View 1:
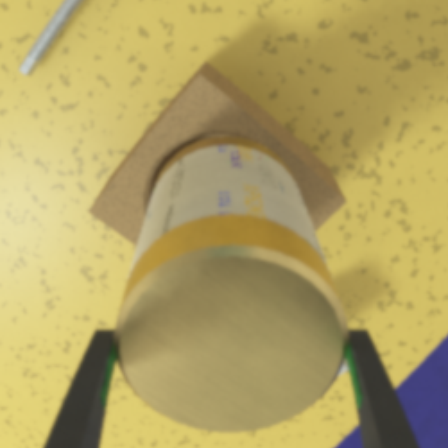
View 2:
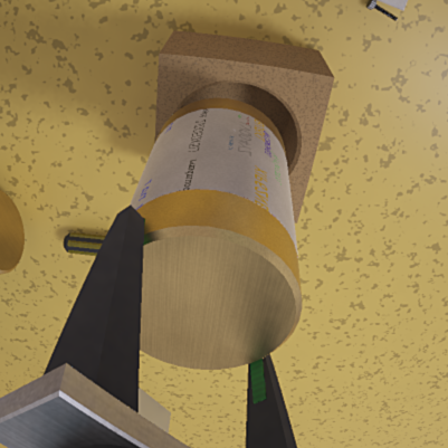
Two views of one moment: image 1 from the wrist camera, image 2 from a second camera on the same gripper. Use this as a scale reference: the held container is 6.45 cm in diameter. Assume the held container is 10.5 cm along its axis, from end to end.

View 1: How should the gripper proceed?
Shift the held container 3.5 mm to the left and 5.5 mm further from the camera. Then slide it straight in.
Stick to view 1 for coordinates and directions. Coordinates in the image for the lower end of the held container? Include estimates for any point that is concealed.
[226, 205]
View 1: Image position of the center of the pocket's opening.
[218, 203]
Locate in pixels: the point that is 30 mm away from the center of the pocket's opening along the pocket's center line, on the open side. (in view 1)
[216, 230]
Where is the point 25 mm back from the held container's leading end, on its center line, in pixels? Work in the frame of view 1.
[226, 229]
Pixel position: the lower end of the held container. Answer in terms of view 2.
[220, 157]
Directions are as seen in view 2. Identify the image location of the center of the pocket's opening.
[234, 143]
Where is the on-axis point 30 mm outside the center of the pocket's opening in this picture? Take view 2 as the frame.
[232, 172]
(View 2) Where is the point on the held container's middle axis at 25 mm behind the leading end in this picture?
[216, 182]
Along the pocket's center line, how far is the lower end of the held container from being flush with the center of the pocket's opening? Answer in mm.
15.7 mm
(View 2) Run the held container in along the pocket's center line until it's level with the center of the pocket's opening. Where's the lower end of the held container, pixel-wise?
[221, 143]
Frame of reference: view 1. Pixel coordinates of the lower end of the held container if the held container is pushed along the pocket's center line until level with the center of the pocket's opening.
[226, 193]
